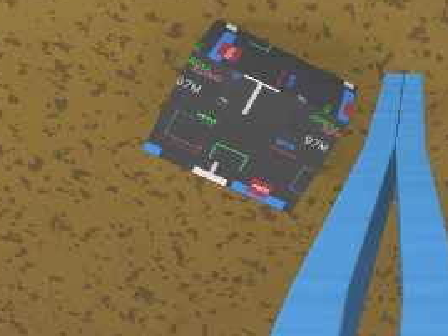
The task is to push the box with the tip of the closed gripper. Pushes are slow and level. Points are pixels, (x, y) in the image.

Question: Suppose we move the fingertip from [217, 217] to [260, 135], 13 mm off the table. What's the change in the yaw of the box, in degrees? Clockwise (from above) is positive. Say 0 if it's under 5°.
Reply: -15
